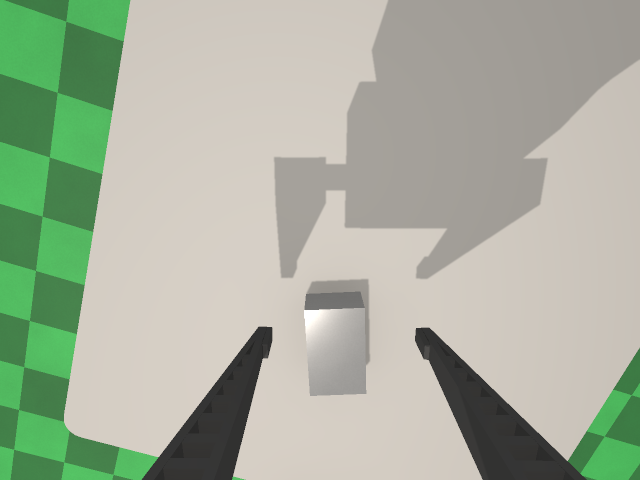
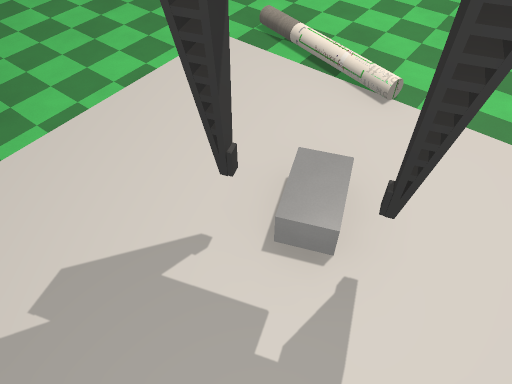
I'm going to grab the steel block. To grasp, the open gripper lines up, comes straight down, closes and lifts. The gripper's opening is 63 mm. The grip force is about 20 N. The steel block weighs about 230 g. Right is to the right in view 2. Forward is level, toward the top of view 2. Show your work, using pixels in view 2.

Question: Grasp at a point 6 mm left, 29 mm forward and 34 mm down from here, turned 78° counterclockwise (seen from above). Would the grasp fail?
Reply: Open fingertips: (252, 232) and (310, 157)
Their height above the table: 5 mm
Way in: clear.
The fingers overlap it by 15 mm from their tips.
They meet a corner or a slope.
That's too steep for friction to hold.
Answer: Yes.
